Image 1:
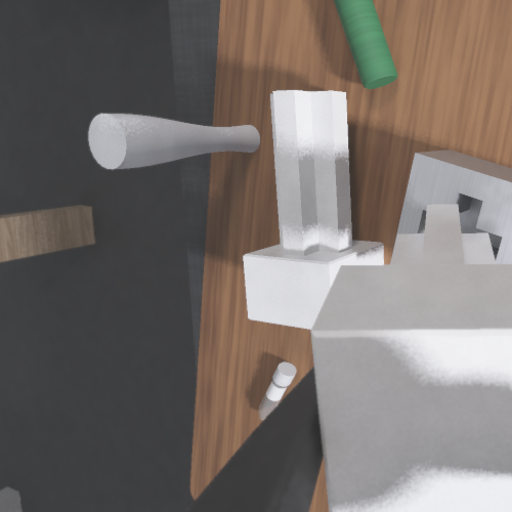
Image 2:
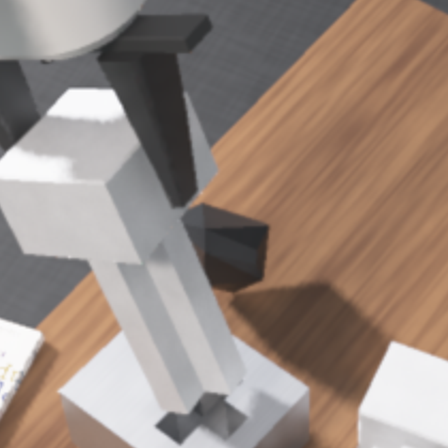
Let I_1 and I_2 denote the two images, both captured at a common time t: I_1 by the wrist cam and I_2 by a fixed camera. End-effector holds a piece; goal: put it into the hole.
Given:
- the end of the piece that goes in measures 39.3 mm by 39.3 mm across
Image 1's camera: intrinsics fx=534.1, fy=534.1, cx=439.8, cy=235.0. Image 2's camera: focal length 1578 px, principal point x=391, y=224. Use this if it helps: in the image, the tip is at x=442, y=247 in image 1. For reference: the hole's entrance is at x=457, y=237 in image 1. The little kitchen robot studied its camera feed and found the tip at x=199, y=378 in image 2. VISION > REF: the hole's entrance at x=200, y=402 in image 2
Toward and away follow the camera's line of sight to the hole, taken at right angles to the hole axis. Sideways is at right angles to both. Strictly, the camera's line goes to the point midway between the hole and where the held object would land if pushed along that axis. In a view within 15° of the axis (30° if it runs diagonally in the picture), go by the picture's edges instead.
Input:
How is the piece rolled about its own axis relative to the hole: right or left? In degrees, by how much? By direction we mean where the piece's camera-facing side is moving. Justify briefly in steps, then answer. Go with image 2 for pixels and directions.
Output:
Across its tip, its midline runs from x=174, y=412 to x=223, y=345
Matched to the hole, that would run from x=166, y=409 to x=232, y=347
So it's rolled about 13° right
So: right, 13°

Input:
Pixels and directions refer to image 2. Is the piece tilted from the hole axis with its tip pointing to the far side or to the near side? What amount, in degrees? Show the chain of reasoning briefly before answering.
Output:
If it were straight, the piece would be seen about 32° from end-on
It's seen about 53° from end-on
Its rear end leans 53 - 32 = 21° to the far side, so its tip points to the near side
So: near side, 21°

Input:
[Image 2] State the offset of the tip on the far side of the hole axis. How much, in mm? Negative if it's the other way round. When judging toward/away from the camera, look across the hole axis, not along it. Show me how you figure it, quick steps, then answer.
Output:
Image 2: tip at x=199, y=378, hole at x=200, y=402
Image 1: tip at x=442, y=247, hole at x=457, y=237
Let g be the gap along the axis, d the offset away from image 2's camera, and s the offset to the right in image 2
s ≈ 1.0 mm
In image 2 it looks 9.7 mm out along the axis: 0.51 g + 0.86 d = 9.7
In image 1 it looks 1.1 mm across the axis (down is positive): 1.0 d + 0.06 s = 1.1
Solving: g = 17.3 mm, d = 1.0 mm
So: 1.0

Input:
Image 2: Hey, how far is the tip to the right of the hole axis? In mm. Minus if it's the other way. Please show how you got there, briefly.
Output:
Tip at x=199, y=378, hole at x=200, y=402
Gap along the axis ≈ 17.2 mm
Pushed straight in, it lands at x=202, y=399
Its miss has a component of 2.4 px right
Scale that way ≈ 2.45 px/mm
Offset = 2.4 / 2.45 = 1.0 mm
So: 1.0

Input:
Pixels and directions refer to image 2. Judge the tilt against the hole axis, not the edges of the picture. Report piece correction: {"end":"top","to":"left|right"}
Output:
{"end":"top","to":"right"}

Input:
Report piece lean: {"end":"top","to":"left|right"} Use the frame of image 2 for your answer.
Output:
{"end":"top","to":"left"}
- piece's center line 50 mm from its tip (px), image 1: x=443, y=298
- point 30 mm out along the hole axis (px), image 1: x=431, y=250
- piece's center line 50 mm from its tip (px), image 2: x=156, y=284
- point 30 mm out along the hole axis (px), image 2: x=195, y=363
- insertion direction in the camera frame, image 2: [-0.04, 0.60, 0.80]
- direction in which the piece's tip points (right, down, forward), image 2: [0.27, 0.78, 0.57]
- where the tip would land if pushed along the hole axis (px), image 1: x=457, y=240

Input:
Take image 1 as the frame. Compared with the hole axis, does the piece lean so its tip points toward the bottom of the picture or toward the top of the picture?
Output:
up

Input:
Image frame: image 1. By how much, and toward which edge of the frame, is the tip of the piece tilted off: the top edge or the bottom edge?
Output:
18° toward the top edge
